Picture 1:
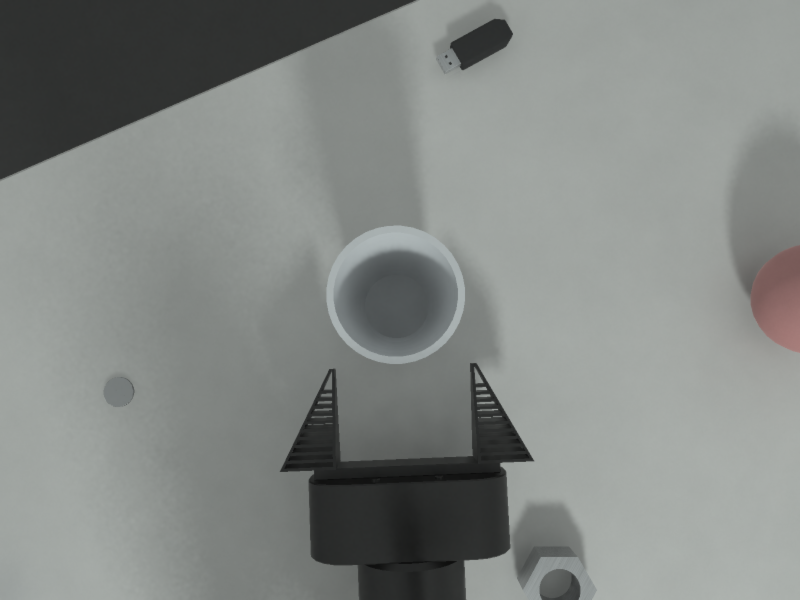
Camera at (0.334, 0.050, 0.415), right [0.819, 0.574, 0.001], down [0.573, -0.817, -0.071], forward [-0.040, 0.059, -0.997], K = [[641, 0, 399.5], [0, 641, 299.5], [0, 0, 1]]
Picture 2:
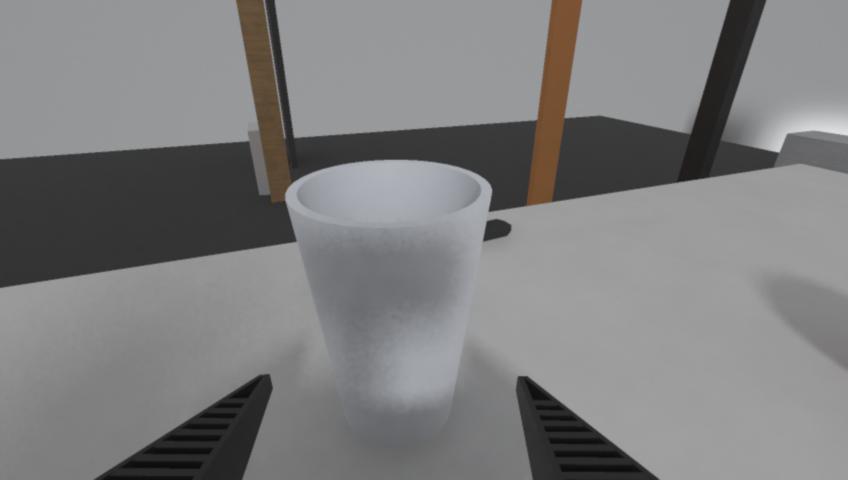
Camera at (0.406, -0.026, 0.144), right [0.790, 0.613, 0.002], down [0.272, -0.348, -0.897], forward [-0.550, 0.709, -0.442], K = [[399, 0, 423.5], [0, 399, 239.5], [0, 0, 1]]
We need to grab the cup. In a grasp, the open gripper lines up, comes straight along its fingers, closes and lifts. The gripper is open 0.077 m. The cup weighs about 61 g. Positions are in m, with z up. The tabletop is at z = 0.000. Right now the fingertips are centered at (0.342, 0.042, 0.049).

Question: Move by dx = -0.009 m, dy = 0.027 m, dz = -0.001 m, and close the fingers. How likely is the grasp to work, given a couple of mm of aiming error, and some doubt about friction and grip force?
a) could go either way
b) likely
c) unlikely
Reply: a

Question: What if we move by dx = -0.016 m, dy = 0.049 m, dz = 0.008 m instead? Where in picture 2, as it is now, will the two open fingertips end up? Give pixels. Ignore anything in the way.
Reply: (349, 279) and (535, 280)

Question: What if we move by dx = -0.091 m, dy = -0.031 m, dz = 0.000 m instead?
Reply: (64, 318) and (263, 319)
